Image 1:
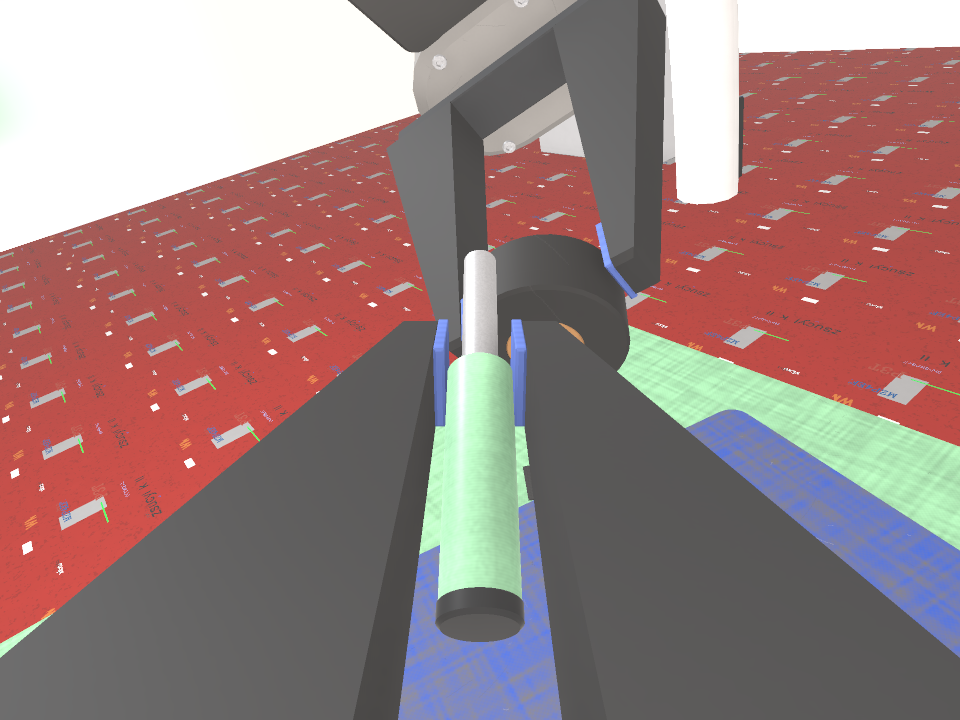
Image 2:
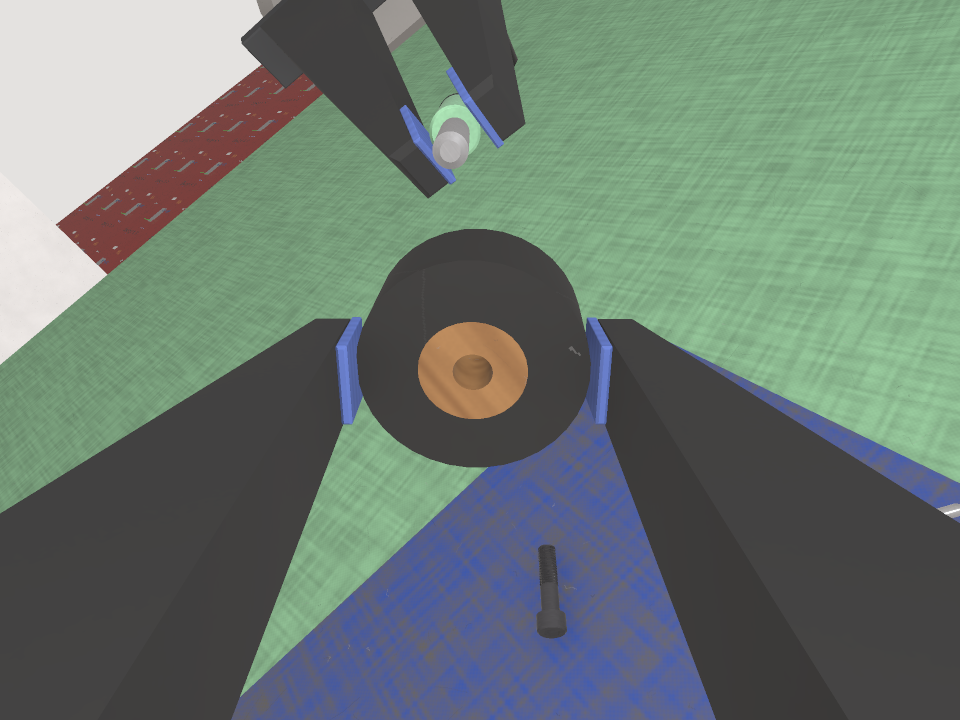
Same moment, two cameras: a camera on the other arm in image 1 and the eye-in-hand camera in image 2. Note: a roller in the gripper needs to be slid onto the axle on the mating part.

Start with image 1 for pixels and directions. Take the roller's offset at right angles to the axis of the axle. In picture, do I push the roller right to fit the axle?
No
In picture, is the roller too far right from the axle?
Yes
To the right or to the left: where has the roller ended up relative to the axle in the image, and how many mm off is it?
To the right, 13.1 mm
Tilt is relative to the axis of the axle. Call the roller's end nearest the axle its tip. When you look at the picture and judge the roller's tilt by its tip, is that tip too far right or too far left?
The tip is too far left.
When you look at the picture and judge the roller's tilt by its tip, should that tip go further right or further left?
The tip should go further right.
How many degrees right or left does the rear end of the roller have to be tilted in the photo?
3.7° left.
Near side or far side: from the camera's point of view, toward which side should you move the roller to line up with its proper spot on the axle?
Near side
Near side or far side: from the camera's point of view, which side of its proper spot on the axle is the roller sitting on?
Far side
